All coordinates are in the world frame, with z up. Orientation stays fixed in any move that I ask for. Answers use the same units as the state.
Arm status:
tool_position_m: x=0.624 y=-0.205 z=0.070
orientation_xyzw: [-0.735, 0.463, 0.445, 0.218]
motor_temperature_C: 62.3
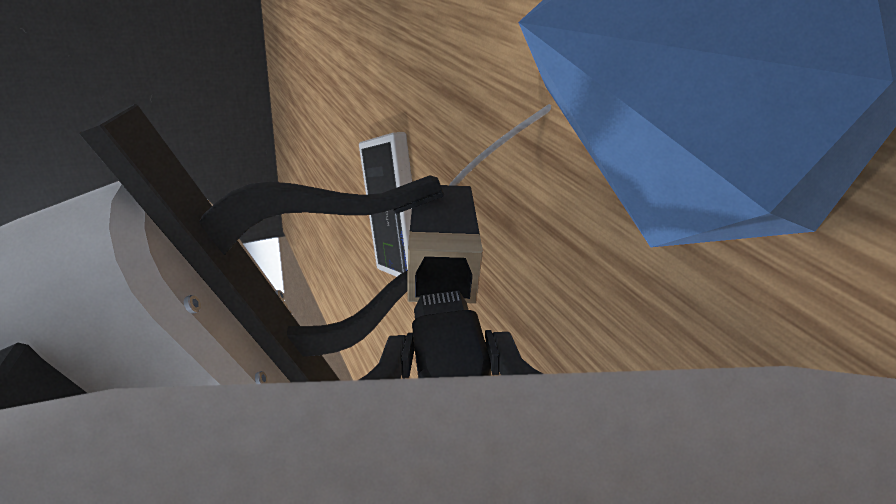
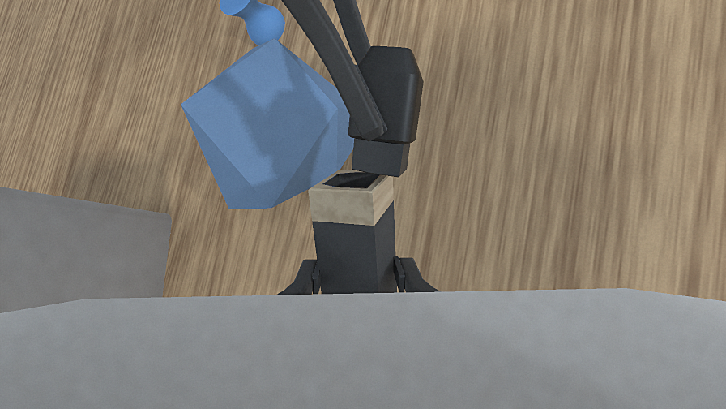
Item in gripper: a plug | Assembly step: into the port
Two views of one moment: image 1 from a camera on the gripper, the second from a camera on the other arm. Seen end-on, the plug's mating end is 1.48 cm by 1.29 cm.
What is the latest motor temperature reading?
62.3 C
